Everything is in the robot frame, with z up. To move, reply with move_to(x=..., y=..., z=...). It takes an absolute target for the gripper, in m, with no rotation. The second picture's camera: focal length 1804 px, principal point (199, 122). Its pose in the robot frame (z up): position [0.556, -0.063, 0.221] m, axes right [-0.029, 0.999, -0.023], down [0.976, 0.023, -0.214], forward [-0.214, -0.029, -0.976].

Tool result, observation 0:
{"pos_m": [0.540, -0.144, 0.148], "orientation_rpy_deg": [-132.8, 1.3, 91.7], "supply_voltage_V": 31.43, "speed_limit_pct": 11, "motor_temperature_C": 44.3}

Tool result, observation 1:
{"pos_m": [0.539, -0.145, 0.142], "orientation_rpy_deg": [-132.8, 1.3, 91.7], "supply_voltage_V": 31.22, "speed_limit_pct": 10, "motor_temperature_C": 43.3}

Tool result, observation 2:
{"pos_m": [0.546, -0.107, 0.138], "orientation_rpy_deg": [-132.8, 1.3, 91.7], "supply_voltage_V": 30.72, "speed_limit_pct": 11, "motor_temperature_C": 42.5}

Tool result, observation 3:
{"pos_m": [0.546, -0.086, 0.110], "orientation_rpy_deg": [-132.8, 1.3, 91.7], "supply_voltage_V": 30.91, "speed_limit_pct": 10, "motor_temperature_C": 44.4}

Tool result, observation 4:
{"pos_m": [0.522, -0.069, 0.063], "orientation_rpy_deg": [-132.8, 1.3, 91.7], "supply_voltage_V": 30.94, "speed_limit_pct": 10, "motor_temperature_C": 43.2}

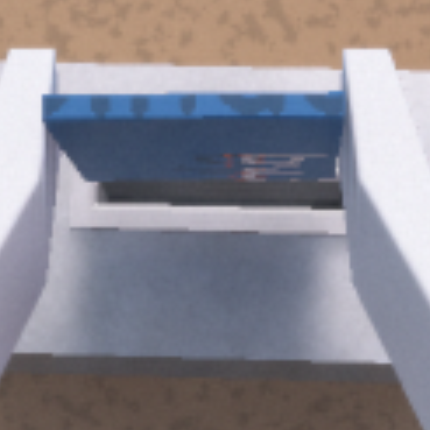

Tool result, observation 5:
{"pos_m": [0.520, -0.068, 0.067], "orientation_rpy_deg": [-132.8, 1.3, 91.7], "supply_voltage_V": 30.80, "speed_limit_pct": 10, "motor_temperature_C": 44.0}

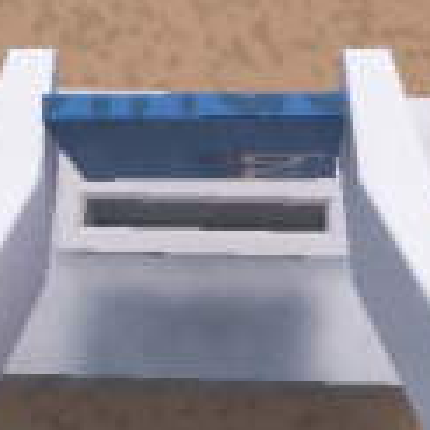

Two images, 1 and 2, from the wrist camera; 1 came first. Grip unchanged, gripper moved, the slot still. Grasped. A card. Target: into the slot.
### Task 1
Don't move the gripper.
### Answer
move_to(x=0.520, y=-0.068, z=0.067)
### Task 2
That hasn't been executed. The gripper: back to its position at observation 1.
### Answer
move_to(x=0.539, y=-0.145, z=0.142)
